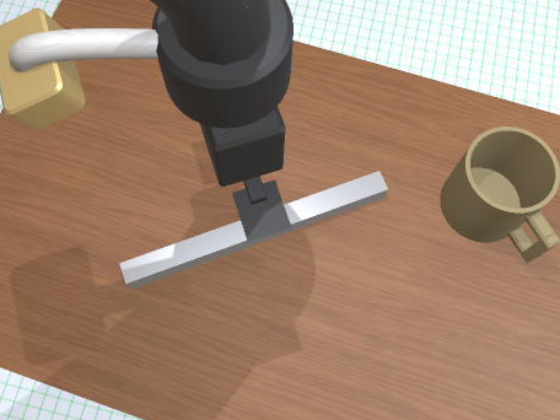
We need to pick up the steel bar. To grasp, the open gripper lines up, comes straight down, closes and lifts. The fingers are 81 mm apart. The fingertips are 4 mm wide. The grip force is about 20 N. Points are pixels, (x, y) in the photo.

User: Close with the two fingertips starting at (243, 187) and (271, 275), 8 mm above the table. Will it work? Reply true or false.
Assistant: true
